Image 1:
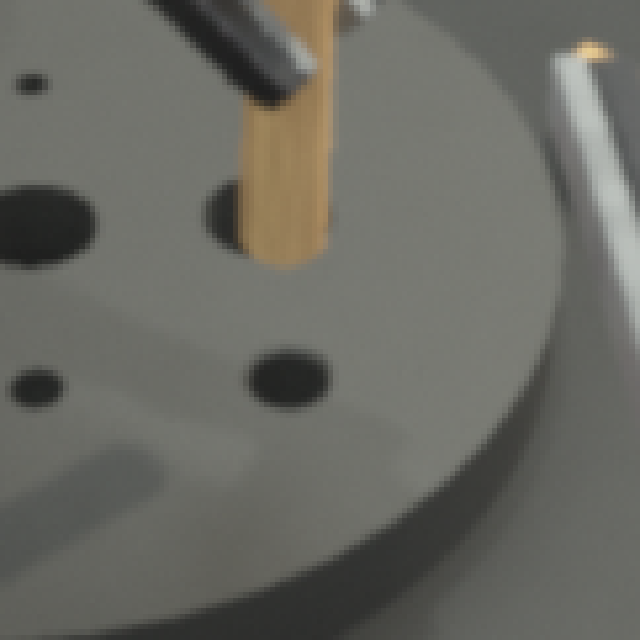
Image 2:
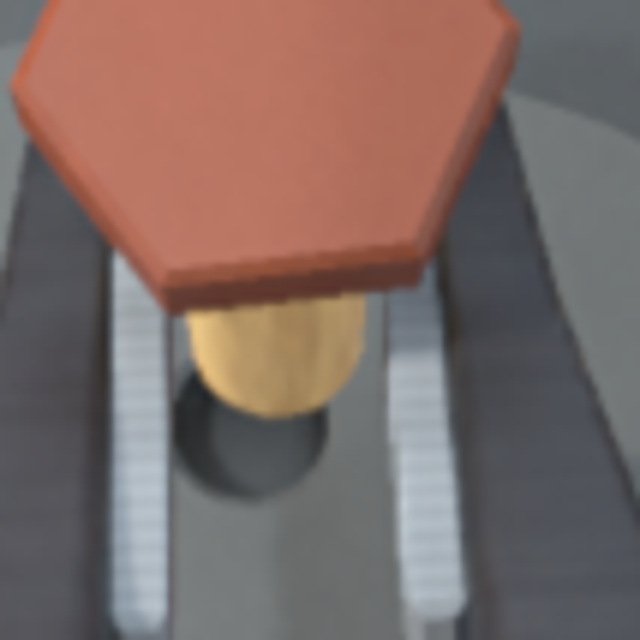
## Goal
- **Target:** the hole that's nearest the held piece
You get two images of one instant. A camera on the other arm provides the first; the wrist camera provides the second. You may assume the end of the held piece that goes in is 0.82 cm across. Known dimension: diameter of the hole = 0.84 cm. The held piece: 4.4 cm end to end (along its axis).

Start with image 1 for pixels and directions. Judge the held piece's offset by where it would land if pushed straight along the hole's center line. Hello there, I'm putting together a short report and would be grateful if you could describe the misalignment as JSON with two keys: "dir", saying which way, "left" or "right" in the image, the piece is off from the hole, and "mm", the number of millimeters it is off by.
{"dir": "left", "mm": 1}
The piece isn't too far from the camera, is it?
No, it isn't.
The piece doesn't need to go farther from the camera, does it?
Yes, it does.
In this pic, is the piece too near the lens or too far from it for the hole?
Too near
